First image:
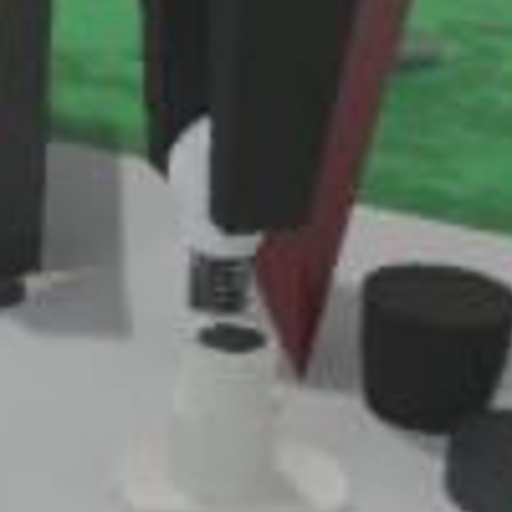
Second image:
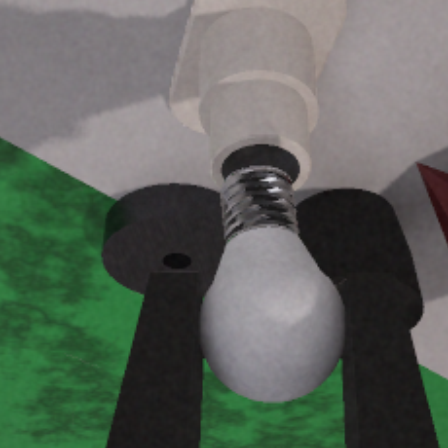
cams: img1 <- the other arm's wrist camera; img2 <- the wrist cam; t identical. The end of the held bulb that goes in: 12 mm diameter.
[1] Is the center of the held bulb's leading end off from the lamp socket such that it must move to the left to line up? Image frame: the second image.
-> no
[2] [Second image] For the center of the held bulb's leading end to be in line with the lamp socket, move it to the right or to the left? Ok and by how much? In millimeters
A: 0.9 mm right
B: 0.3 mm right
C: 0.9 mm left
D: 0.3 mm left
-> A
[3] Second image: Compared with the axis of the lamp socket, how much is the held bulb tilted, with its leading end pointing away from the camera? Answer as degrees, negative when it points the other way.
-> -3
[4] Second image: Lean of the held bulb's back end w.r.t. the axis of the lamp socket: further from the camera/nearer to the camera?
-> further
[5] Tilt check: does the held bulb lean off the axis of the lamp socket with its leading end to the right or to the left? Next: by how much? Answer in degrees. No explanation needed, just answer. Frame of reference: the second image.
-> left, 4 degrees
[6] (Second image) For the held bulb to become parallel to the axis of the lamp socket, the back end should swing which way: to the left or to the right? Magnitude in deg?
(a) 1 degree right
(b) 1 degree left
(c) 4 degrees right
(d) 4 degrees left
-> d
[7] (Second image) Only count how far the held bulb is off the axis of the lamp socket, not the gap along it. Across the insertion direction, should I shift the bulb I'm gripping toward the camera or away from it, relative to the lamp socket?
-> I should shift it away from the camera.
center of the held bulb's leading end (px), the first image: (216, 308)
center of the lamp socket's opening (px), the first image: (231, 337)
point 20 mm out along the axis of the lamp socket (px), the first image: (240, 238)
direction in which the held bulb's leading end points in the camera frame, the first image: [-0.10, 0.93, 0.36]
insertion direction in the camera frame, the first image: [-0.09, 0.89, 0.44]
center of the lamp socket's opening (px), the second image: (260, 170)
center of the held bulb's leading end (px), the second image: (255, 186)
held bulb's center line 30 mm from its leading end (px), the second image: (275, 354)
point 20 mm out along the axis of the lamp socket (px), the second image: (263, 268)
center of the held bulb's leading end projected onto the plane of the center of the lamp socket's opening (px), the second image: (255, 154)
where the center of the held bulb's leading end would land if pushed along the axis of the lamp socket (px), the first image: (213, 342)
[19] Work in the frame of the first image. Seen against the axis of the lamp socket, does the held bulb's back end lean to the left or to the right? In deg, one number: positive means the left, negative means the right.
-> -1
